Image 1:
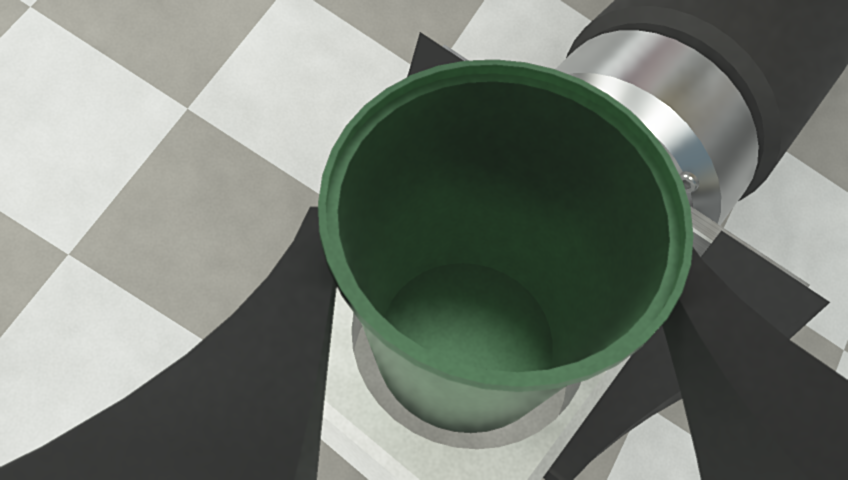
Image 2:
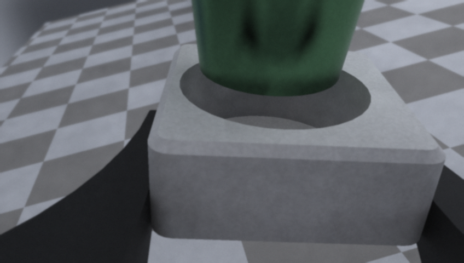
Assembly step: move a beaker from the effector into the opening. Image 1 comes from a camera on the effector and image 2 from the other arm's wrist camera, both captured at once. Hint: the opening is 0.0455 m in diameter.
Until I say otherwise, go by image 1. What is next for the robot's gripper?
It's lined up and straight, so push it straight in.
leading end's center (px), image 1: (466, 342)
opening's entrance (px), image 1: (470, 330)
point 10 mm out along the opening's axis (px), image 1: (477, 309)
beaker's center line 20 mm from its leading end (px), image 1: (479, 298)
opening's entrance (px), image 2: (274, 84)
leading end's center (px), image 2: (268, 67)
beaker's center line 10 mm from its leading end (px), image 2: (272, 27)
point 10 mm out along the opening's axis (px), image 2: (278, 44)
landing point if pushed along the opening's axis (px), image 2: (267, 78)
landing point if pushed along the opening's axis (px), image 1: (464, 348)
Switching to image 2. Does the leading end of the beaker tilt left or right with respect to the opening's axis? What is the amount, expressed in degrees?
0°
